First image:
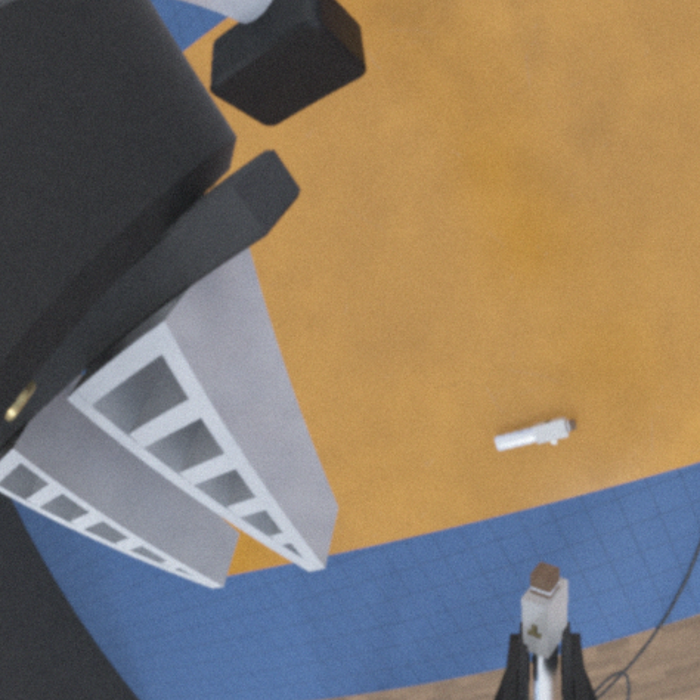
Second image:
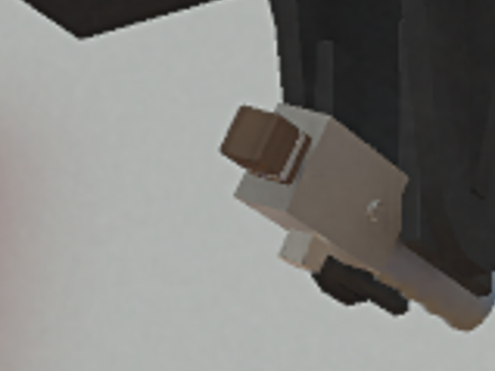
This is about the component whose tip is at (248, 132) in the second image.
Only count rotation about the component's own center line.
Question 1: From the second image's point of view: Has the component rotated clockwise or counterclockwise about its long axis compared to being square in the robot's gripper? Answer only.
clockwise
